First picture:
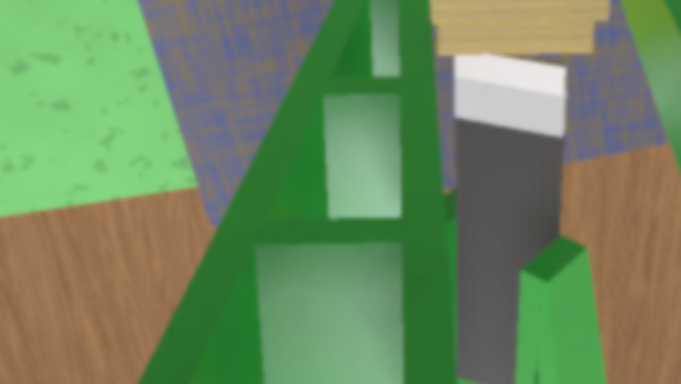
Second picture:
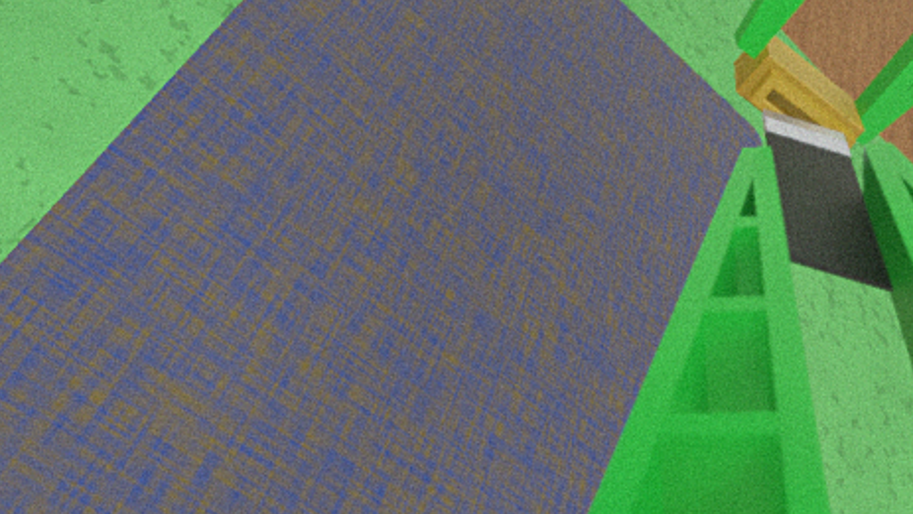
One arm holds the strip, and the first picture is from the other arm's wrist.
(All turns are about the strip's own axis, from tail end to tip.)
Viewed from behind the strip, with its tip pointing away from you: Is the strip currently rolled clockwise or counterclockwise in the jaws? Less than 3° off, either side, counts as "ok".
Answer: Clockwise
